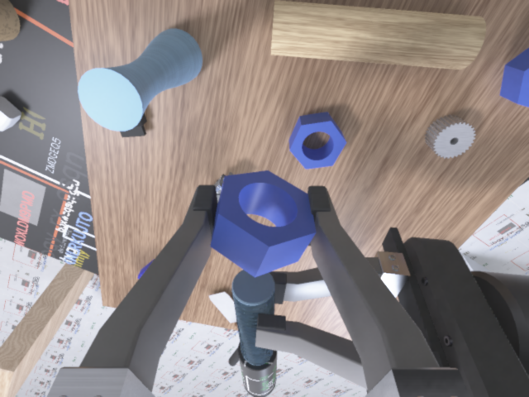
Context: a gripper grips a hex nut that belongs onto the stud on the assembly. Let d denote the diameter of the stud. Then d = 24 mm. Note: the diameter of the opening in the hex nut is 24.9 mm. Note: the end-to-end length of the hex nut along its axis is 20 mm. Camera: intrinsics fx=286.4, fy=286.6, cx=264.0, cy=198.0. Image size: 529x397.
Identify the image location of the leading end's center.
(255, 234)
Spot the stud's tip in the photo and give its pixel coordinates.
(253, 284)
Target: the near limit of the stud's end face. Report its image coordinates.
(254, 303)
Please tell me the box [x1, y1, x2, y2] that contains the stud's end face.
[232, 267, 273, 303]
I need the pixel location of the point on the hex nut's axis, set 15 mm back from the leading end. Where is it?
(264, 212)
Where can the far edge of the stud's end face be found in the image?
(252, 267)
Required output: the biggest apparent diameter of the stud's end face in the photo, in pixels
41
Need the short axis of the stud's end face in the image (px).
36
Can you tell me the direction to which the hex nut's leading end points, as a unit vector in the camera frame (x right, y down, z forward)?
[-0.28, 0.71, 0.65]
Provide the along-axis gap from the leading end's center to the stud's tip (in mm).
38
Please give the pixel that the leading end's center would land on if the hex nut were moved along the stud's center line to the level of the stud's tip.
(258, 281)
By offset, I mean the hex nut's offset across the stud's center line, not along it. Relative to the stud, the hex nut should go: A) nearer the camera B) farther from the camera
A
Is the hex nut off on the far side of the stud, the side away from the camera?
Yes
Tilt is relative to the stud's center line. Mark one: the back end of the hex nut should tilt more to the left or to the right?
left
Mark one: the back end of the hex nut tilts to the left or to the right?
right
